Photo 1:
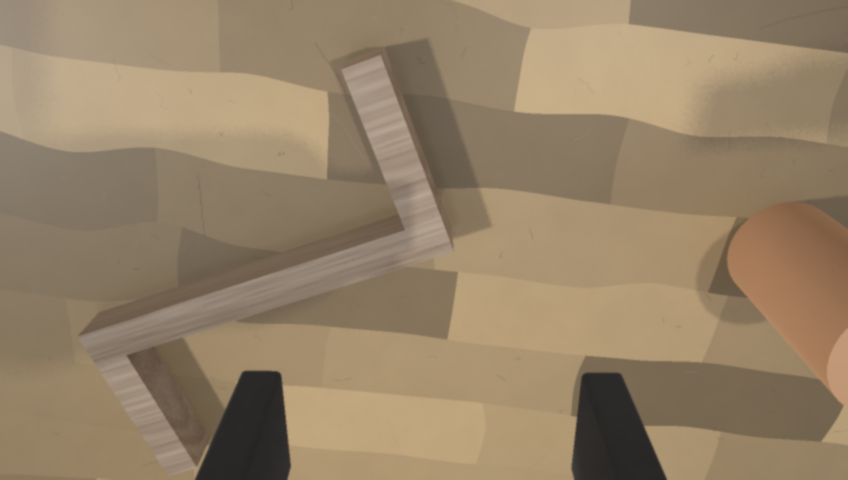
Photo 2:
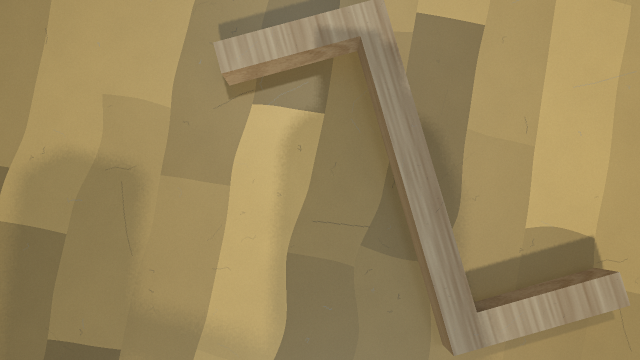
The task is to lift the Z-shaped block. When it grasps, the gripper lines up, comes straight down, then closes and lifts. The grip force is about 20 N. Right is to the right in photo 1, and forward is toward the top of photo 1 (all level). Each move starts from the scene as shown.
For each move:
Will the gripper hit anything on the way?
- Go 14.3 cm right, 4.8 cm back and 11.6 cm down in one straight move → Yes.
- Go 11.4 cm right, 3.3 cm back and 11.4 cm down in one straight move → Yes.
